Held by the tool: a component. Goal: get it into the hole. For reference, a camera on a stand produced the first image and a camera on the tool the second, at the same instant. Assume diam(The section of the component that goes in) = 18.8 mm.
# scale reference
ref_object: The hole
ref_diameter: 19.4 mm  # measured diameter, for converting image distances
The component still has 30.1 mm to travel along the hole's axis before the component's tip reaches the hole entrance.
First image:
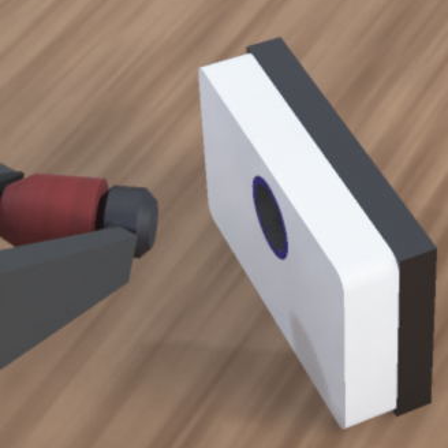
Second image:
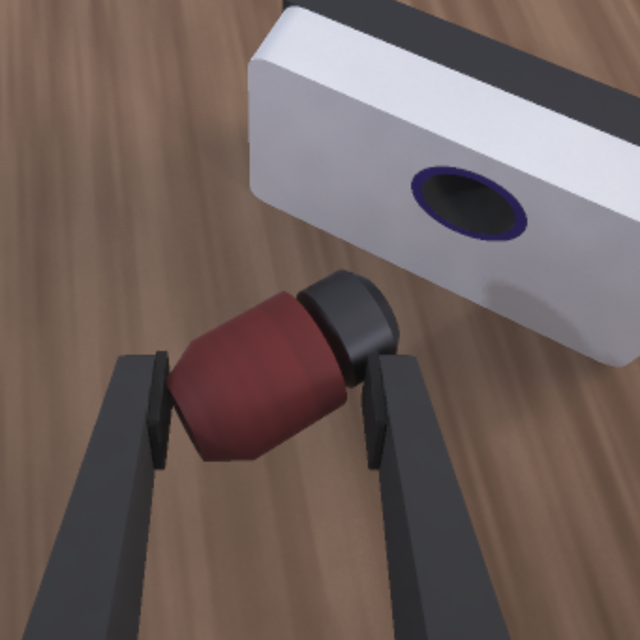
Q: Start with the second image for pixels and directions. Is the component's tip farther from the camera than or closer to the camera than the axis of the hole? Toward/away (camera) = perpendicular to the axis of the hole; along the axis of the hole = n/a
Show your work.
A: The second image: tip at (377, 309), hole at (467, 205)
The first image: tip at (153, 223), hole at (270, 217)
Let g be the gap along the axis, d the offset away from the second image's camera, and s the offset to the right in the second image
s ≈ -6.9 mm
In the second image it looks 23.4 mm out along the axis: 0.86 g + 0.51 d + 0.01 s = 23.4
In the first image it looks -8.2 mm across the axis (down is positive): 0.7 d + 0.72 s = -8.2
Solving: g = 30.0 mm, d = -4.6 mm
=> closer

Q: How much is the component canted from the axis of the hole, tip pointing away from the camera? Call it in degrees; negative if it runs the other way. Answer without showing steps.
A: 2
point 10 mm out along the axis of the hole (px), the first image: (235, 229)
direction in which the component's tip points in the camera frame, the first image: [1.00, 0.08, 0.02]
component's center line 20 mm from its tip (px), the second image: (281, 364)
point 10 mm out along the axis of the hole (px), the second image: (449, 245)
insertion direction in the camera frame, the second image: [0.46, -0.76, 0.45]
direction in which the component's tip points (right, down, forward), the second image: [0.85, -0.42, 0.30]
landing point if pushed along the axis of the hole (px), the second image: (440, 179)
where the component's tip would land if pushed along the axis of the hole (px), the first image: (259, 189)
